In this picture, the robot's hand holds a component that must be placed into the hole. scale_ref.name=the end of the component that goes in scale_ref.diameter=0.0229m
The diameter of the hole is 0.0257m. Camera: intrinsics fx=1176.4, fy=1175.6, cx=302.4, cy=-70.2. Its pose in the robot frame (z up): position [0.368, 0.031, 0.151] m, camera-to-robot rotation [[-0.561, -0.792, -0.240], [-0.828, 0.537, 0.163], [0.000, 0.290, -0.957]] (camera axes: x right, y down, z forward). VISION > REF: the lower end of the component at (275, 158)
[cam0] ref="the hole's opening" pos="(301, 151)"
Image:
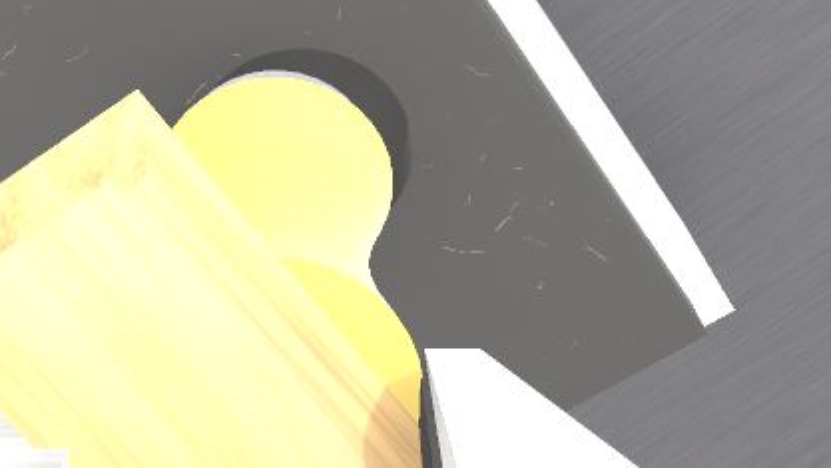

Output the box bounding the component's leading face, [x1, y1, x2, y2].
[181, 71, 370, 240]
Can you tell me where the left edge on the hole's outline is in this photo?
(190, 149)
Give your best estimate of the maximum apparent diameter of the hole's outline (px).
222 px
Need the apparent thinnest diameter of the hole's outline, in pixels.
199 px
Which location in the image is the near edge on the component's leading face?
(277, 71)
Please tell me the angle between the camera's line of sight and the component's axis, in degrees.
28°
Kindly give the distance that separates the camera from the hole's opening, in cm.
13.8 cm
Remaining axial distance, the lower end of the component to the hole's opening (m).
0.0007 m
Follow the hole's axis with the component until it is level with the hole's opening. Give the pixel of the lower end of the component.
(276, 155)
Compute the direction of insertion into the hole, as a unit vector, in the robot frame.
[0.00, 0.00, -1.00]
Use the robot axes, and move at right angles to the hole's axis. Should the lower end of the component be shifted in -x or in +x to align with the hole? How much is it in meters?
-x, 0.0013 m
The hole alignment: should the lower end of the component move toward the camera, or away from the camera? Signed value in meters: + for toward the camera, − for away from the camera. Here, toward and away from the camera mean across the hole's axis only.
0.0005
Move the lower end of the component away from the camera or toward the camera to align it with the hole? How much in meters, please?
Toward, 0.0005 m
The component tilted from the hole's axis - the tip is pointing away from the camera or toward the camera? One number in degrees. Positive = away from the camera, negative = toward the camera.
0
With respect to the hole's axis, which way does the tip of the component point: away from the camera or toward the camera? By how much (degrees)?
0°
